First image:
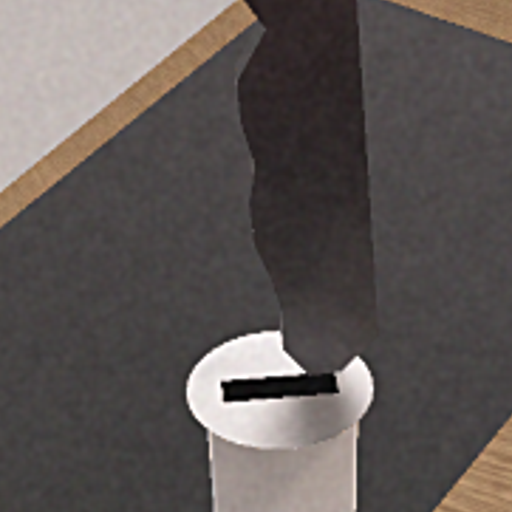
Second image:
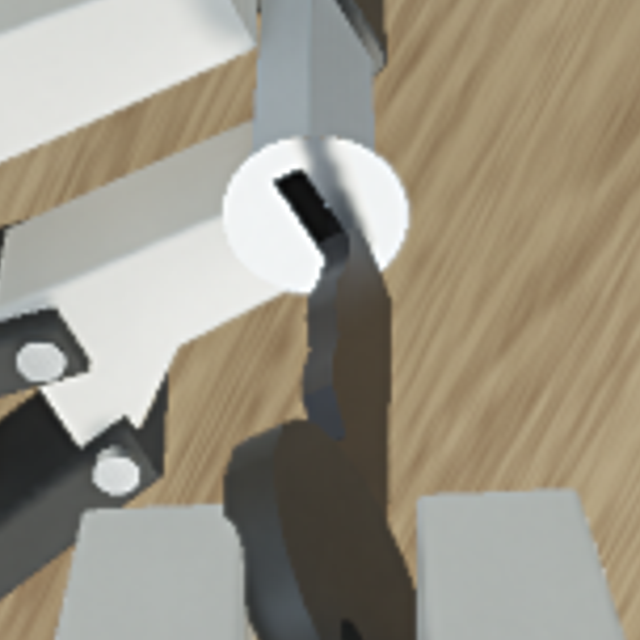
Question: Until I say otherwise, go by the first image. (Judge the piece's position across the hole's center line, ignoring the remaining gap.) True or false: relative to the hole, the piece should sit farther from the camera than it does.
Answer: False
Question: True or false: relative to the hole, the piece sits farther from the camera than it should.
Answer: True
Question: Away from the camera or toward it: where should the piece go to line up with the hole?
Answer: Toward it
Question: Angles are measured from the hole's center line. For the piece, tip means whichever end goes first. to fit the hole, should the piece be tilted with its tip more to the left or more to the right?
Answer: left
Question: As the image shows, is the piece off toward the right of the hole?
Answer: Yes
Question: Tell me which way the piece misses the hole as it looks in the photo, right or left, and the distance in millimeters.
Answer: Right, 3.6 millimeters
